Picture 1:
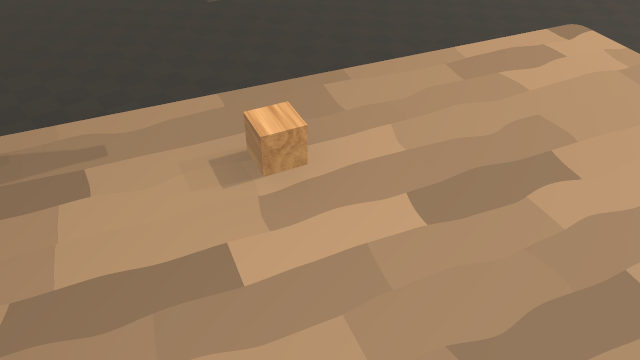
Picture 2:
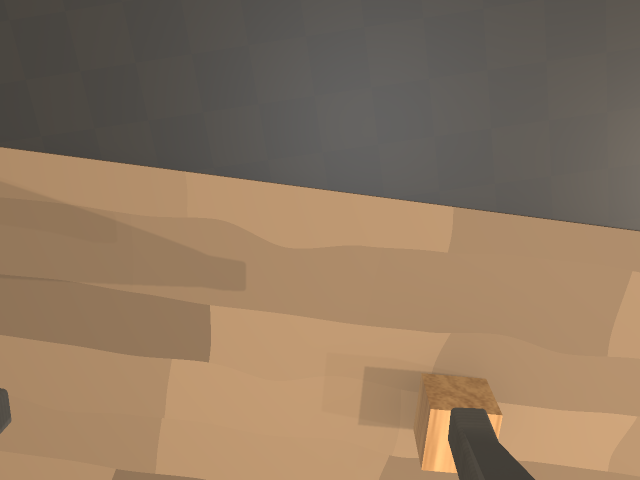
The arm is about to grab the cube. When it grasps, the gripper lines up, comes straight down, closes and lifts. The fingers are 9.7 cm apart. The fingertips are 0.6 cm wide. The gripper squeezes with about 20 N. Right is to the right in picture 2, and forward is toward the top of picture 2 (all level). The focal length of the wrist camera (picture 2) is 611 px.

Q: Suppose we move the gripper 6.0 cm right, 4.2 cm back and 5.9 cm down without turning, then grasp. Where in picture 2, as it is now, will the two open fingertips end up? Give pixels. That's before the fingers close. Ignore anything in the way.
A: [298, 423] and [593, 436]

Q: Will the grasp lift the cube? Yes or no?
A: Yes
